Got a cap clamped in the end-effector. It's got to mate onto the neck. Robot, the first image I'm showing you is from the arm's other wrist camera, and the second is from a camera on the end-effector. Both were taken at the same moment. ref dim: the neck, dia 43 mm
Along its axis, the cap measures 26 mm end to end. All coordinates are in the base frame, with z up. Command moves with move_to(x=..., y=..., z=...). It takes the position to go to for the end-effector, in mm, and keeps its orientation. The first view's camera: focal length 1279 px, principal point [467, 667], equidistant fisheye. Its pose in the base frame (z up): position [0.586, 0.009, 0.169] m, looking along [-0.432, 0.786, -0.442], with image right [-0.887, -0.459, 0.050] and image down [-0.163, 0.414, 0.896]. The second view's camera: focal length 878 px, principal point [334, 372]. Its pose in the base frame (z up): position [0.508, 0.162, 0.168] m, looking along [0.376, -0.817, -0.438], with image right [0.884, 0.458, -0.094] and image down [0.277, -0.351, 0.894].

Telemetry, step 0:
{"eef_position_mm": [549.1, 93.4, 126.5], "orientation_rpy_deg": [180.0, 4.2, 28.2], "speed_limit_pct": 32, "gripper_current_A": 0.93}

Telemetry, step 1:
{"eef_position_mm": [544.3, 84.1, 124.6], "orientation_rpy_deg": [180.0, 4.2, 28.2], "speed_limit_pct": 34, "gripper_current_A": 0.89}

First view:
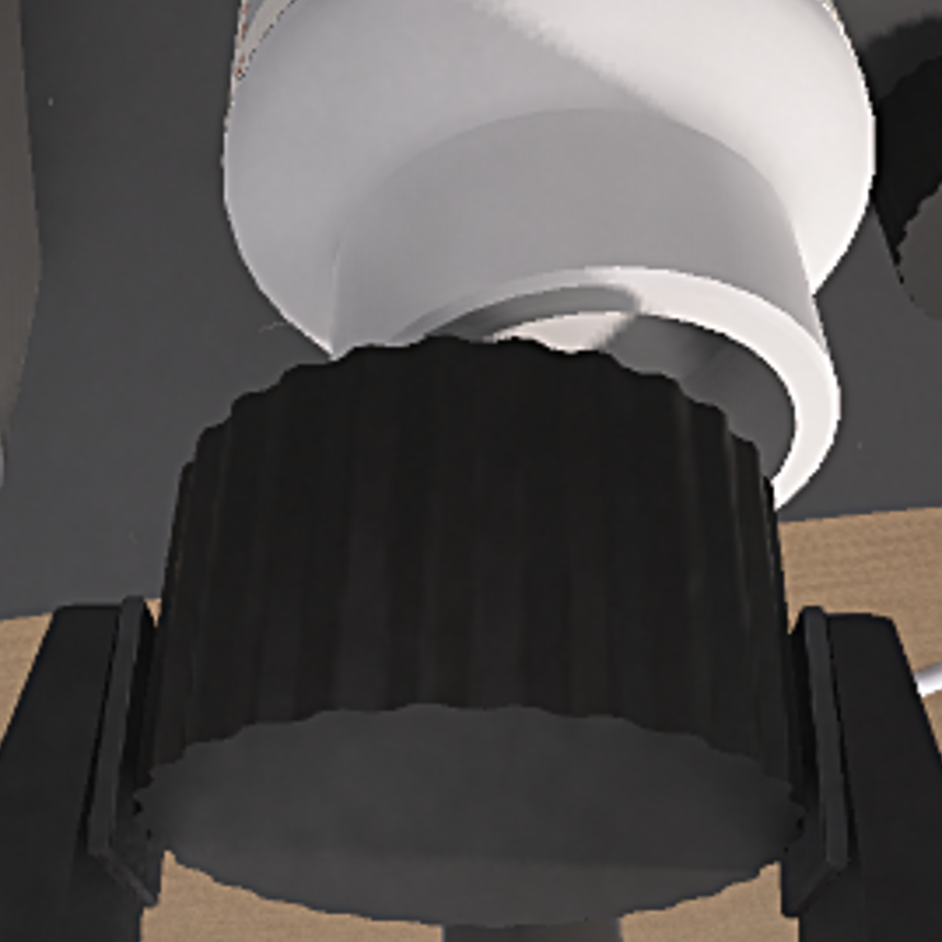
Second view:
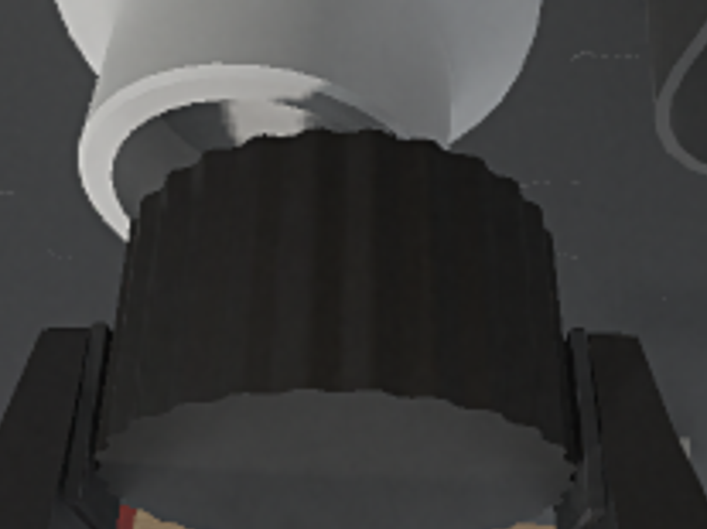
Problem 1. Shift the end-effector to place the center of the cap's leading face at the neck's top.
move_to(x=535.3, y=80.1, z=117.0)

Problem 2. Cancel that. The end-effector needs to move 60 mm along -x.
move_to(x=484.3, y=84.1, z=124.6)
